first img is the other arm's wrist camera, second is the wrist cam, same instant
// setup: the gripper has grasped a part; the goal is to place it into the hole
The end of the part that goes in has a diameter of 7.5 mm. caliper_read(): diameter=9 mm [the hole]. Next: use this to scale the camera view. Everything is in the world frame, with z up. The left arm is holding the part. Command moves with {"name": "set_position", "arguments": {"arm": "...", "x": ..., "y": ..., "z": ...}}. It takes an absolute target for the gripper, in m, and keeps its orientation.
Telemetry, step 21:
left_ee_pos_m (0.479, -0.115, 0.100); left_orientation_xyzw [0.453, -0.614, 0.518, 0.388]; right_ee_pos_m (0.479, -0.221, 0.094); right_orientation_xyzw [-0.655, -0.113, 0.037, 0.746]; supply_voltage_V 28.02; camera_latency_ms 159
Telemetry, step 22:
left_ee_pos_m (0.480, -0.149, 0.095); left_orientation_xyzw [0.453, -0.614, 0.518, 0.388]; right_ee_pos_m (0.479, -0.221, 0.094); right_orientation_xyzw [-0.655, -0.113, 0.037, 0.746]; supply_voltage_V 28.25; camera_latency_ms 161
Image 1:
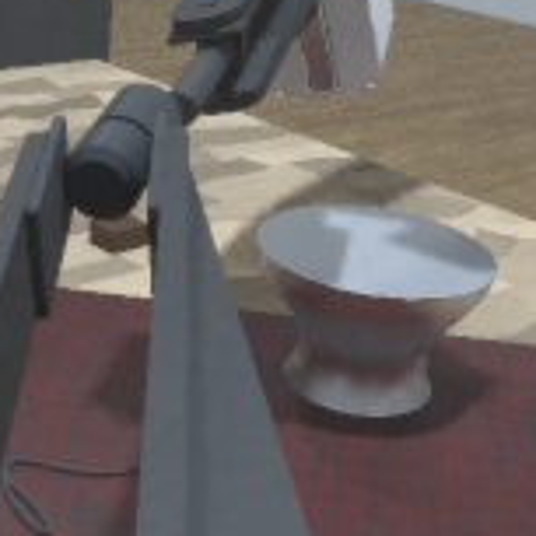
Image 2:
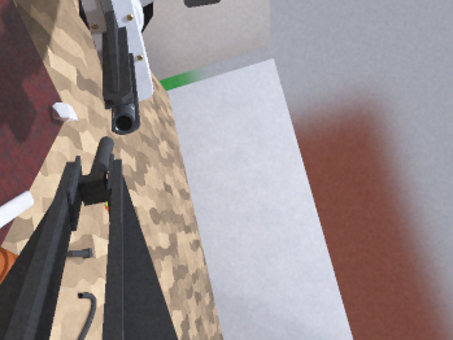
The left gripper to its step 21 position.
{"name": "set_position", "arguments": {"arm": "left", "x": 0.479, "y": -0.115, "z": 0.100}}
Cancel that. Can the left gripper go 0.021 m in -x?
{"name": "set_position", "arguments": {"arm": "left", "x": 0.459, "y": -0.149, "z": 0.095}}
